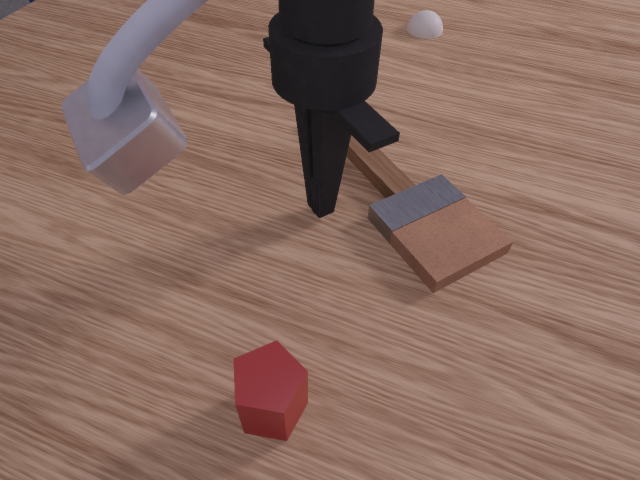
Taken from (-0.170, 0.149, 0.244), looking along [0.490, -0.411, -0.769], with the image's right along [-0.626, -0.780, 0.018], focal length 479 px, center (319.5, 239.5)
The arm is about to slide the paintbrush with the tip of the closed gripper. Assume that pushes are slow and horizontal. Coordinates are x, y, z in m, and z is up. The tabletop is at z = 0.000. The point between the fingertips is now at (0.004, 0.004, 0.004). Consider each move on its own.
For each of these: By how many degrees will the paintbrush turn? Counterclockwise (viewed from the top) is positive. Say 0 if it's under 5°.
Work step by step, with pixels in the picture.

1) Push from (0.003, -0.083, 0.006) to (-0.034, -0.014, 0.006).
Center of mass: (408, 199)
Path: (409, 157) to (377, 228)
Looking along the push, its line passes 0.011 m right of the center of mass.
Pushing on the right turns it counterclockwise.
Answer: 29

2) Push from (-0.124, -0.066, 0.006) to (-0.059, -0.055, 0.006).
Center of mass: (408, 199)
Path: (540, 275) to (447, 221)
The line of the push goes through the center of mass.
That leaves almost no lever to turn it.
Answer: 0

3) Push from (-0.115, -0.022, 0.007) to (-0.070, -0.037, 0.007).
Center of mass: (408, 199)
Path: (482, 303) to (441, 245)
Looking along the push, its line passes 0.001 m right of the center of mass.
That leaves almost no lever to turn it.
Answer: 0

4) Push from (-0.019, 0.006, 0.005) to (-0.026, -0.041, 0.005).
Center of mass: (408, 199)
Path: (340, 230) to (397, 204)
The line of the push goes through the center of mass.
That leaves almost no lever to turn it.
Answer: 0
